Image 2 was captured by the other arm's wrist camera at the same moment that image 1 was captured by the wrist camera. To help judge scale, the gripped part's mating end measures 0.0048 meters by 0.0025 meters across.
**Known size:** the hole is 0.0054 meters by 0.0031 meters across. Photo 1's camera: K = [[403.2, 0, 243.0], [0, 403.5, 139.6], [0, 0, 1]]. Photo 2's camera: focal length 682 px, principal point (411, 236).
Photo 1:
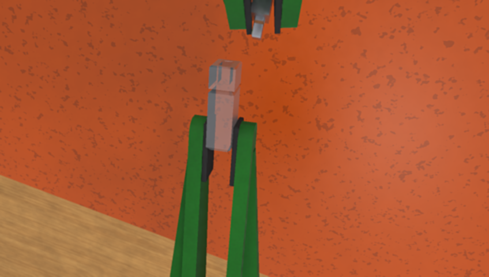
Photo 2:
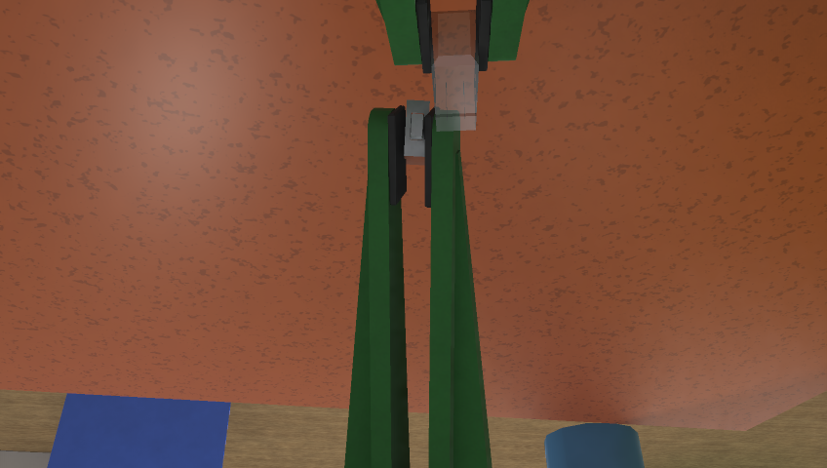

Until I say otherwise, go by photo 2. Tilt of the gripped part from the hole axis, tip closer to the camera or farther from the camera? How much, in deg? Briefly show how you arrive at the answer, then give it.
Tip at (416, 125)
20 mm back along its center line: (416, 136)
If it were straight, that would be at (422, 164)
The difference has a component of 26.0 px farther from the camera
At about 4.26 px/mm, that's 26.0 / 4.26 = 6.1 mm
Its tail end leans asin(6.1 / 20) = 18° that way, so its tip points closer to the camera
So: closer, 18 degrees
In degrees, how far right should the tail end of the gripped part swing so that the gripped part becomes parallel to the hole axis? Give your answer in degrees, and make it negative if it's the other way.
+2
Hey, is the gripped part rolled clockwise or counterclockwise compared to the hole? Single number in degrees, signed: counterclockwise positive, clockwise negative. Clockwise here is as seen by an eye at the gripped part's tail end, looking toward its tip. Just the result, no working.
+4
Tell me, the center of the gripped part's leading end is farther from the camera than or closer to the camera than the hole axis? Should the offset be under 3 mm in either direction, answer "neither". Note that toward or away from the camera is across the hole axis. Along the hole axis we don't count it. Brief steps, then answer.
Photo 2: tip at (416, 125), hole at (455, 108)
Photo 1: tip at (256, 38), hole at (226, 63)
Let g be the gap along the axis, d the offset away from photo 2's camera, and s the offset to the right in photo 2
s ≈ -7.3 mm
In photo 2 it looks 3.0 mm out along the axis: 0.44 g - 0.9 d - 0.06 s = 3.0
In photo 1 it looks 6.6 mm out along the axis: 0.98 g + 0.21 d + 0.06 s = 6.6
Solving: g = 7.1 mm, d = 0.6 mm
So: neither
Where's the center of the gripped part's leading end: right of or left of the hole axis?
left
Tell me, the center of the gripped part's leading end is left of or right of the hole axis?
left
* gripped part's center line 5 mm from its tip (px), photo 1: (259, 18)
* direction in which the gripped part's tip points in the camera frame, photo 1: [-0.18, 0.98, 0.11]
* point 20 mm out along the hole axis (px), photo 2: (456, 151)
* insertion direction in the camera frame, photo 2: [-0.07, -0.27, -0.96]
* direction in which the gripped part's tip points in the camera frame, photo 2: [-0.01, 0.04, -1.00]
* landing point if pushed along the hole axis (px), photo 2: (414, 108)
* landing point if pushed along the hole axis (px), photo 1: (253, 66)
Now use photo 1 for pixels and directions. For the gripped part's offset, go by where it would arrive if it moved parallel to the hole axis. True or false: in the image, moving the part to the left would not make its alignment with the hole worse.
True
